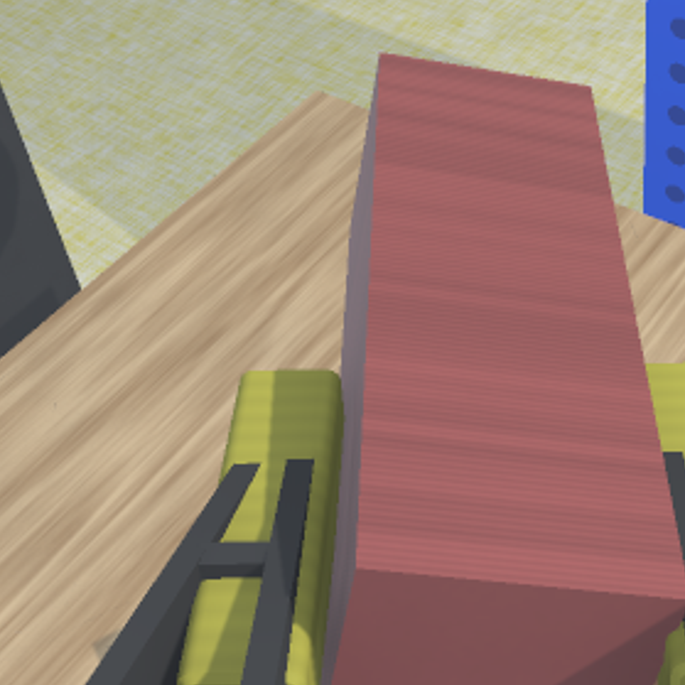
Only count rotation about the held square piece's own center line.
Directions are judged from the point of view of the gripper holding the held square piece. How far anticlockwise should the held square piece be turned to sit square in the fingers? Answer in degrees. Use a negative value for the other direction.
12
